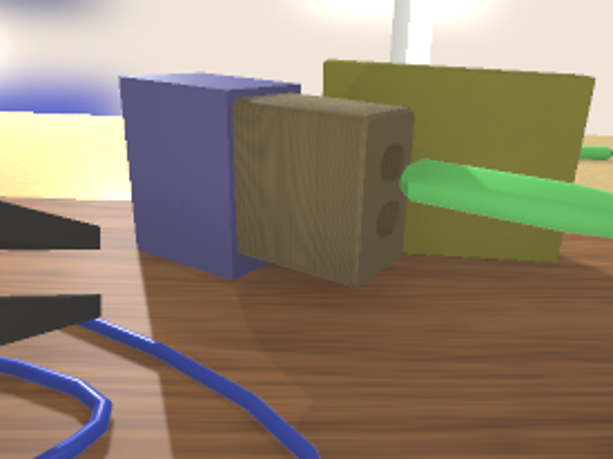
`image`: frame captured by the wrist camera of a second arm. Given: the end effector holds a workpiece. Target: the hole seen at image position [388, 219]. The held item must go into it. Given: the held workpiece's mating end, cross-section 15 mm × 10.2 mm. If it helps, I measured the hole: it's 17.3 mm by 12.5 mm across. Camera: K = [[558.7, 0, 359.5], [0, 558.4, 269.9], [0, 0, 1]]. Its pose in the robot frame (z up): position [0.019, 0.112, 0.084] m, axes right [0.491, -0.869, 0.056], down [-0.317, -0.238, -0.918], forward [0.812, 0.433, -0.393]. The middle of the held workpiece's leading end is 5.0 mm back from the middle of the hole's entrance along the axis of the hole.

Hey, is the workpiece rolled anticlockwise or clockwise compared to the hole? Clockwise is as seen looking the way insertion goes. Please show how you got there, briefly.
Across its leading end, its midline runs from (400, 187) to (411, 168)
Matched to the hole, that would run from (400, 180) to (411, 175)
So it's rolled about 31° anticlockwise
Answer: Anticlockwise

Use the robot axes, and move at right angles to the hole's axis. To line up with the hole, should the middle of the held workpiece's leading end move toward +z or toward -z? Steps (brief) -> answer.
Move toward the bottom of the picture ≈ 14.3 mm, along [-0.29, 0.00, -0.96]
Move away from the viewer ≈ 4.3 mm, along [0.96, 0.00, -0.29]
z: 14.3 × -0.96 + 4.3 × -0.29 = -15.0 mm
Answer: -z

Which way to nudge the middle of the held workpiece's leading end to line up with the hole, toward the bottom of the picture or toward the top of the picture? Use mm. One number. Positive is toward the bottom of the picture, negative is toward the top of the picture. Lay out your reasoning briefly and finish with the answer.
Leading end at (406, 177), hole at (388, 219)
Gap along the axis ≈ 5.0 mm
Pushed straight in, it lands at (392, 175)
Its miss has a component of 43.9 px toward the top of the picture
Scale that way ≈ 3.07 px/mm
Offset = 43.9 / 3.07 = 14.3 mm
Answer: 14.3

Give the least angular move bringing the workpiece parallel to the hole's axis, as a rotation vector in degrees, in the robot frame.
[0, 0, 0]

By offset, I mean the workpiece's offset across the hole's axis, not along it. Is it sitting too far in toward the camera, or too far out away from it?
Too far in toward the camera

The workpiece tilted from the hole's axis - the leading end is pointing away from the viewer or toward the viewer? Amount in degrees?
0 deg

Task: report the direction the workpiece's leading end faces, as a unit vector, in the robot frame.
[0.00, 1.00, 0.00]

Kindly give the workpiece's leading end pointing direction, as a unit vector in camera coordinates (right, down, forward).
[-0.87, -0.24, 0.43]
